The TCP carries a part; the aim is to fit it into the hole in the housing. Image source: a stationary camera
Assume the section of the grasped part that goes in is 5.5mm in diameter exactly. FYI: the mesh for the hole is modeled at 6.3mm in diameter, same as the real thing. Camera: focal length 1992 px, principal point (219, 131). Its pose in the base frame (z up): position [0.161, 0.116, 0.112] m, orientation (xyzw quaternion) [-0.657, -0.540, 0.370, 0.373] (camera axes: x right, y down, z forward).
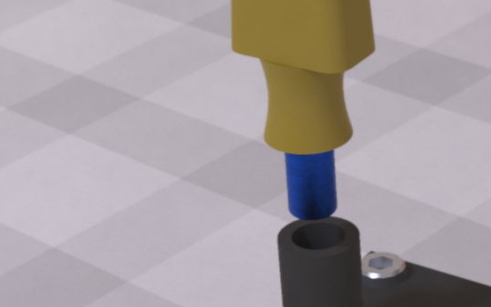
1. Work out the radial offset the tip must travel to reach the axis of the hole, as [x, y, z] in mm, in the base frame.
[-4.3, 1.1, 0.0]
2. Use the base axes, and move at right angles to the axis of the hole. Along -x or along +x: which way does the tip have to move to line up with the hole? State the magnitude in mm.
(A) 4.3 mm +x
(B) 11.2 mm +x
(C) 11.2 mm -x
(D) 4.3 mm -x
D
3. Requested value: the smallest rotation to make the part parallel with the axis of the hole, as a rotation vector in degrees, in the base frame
[0, 0, 0]
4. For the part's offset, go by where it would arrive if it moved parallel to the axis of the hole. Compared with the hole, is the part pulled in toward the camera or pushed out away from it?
Pulled in
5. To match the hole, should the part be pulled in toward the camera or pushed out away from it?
Pushed out
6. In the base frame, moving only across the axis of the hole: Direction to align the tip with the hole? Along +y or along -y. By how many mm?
1.1 mm +y
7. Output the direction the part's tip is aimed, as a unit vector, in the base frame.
[0.00, -0.01, -1.00]
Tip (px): (312, 208)
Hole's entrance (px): (318, 236)
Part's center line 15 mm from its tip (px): (305, 89)
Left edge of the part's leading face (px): (288, 210)
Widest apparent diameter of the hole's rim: 54 px
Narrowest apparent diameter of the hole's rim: 27 px
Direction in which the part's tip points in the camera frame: [0.08, 0.89, 0.45]
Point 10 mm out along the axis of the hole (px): (313, 159)
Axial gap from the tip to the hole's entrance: 6.1 mm
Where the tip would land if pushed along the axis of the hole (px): (316, 255)
